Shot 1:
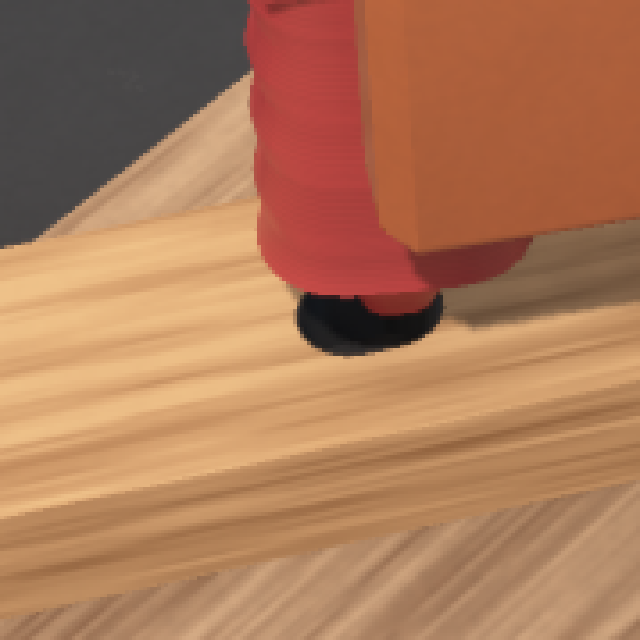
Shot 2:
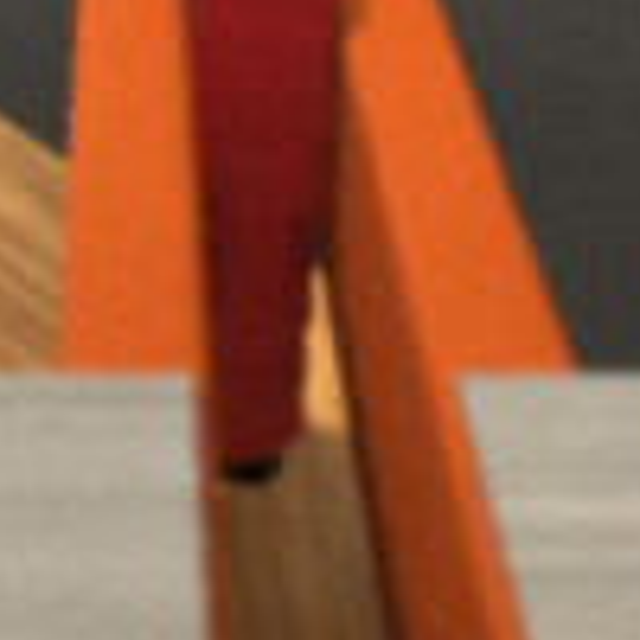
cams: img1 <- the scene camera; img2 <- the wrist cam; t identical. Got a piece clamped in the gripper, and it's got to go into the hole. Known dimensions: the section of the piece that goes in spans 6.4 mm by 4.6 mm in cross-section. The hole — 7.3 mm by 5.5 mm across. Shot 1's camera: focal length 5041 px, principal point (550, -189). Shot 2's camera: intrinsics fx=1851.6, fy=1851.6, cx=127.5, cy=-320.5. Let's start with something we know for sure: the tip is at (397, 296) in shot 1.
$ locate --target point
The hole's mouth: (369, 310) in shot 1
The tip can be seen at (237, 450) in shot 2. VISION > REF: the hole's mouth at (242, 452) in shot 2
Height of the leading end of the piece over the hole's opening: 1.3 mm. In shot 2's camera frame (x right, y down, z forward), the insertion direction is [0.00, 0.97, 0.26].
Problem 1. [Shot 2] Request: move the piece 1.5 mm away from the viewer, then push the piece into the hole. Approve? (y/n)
No. Turn the piece 8 degrees anticlockwise, as seen from its upper end. Then make that move, and push it straight in.
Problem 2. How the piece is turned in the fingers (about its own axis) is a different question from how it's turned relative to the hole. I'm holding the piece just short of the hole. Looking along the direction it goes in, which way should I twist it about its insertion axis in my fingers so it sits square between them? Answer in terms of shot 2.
Counterclockwise
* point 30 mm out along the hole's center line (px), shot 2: (249, 90)
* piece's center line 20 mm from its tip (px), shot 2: (250, 215)
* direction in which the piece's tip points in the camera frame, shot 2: [-0.03, 0.96, 0.29]
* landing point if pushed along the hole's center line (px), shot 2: (236, 464)
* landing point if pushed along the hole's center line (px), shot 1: (399, 313)
